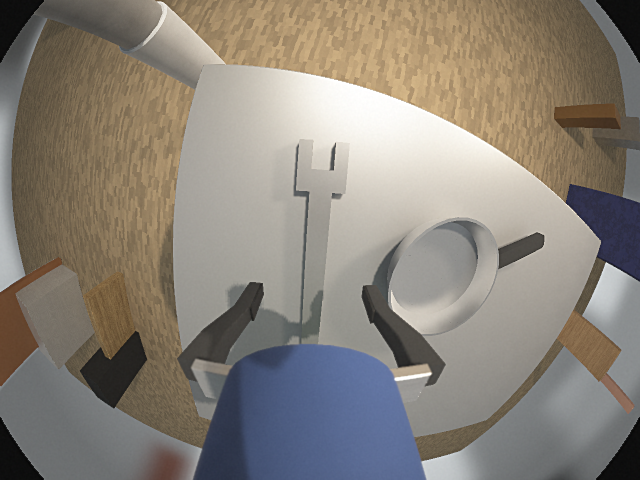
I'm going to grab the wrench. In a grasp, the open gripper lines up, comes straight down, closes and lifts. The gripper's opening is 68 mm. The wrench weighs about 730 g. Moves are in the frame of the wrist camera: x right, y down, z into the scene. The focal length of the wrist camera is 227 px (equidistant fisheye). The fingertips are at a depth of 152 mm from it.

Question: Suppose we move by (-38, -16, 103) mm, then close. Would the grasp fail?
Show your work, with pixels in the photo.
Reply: Open fingertips: (253, 255) and (311, 257)
Their height above the table: 4 mm
Way in: a finger hits the wrench at (312, 264).
Answer: Yes.
